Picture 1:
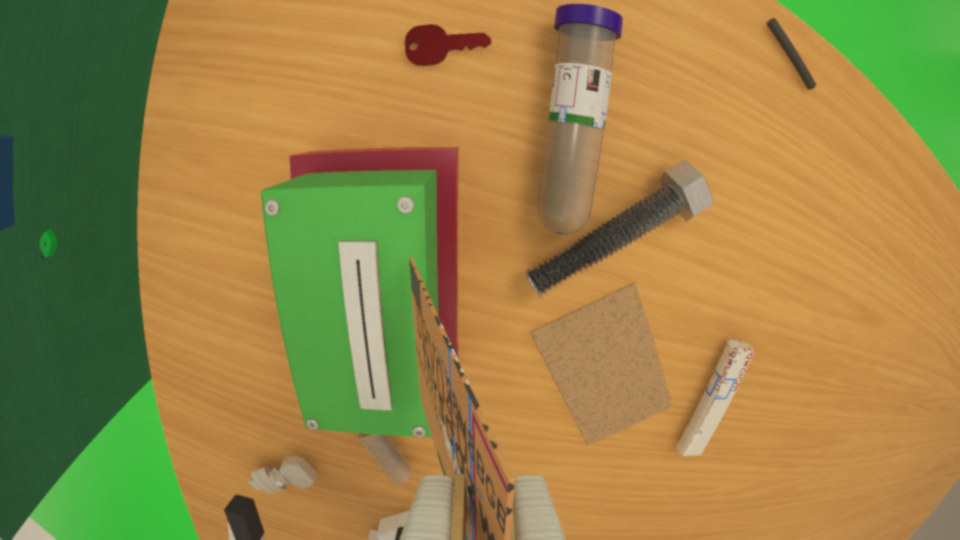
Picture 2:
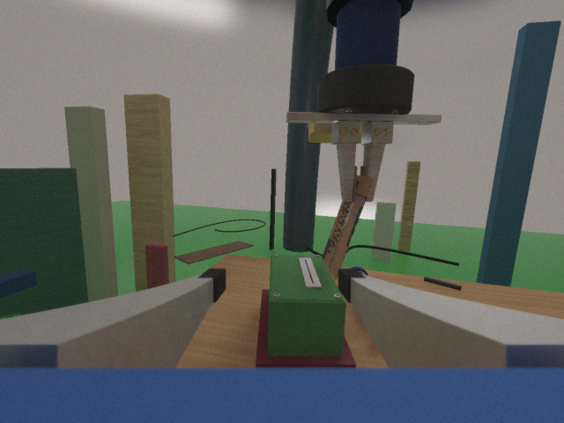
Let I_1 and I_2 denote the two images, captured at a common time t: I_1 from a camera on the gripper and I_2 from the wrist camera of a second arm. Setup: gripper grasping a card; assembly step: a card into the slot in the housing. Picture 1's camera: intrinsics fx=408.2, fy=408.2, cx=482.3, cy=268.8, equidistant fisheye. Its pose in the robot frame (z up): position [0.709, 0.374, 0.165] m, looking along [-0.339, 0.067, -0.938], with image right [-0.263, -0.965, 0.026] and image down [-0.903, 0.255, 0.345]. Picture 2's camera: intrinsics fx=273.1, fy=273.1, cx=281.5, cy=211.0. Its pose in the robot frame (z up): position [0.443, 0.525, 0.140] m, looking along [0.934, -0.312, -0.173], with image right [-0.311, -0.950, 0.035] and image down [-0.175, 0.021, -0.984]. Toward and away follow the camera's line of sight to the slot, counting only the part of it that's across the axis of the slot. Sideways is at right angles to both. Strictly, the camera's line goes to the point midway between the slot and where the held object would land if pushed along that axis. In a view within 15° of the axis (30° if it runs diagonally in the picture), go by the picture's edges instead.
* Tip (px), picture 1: [416, 334]
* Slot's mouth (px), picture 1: [365, 335]
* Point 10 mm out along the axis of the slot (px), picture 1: [358, 350]
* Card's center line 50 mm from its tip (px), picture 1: [451, 439]
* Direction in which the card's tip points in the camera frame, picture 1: [-0.29, -0.34, 0.89]
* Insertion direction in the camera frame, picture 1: [-0.03, -0.34, 0.94]
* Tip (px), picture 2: [328, 267]
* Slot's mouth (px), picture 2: [308, 270]
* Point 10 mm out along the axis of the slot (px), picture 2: [309, 259]
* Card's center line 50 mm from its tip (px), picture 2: [347, 215]
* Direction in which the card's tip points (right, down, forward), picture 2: [-0.30, 0.94, 0.16]
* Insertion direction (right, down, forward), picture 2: [-0.04, 0.98, 0.17]
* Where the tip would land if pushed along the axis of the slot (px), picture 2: [328, 269]
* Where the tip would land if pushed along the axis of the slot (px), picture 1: [416, 332]
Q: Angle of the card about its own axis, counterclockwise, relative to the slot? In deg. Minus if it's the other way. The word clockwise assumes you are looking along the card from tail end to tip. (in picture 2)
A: +1
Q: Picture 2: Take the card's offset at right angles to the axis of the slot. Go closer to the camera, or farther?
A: Closer.
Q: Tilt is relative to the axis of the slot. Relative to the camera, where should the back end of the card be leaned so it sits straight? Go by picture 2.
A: Toward the camera
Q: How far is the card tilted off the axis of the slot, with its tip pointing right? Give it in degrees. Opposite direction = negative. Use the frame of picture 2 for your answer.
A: -15
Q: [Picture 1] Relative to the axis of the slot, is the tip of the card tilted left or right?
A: Left
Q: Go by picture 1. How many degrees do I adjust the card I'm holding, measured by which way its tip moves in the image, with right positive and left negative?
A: 15°
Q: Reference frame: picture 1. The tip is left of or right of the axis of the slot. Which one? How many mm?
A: Right, 15.9 mm
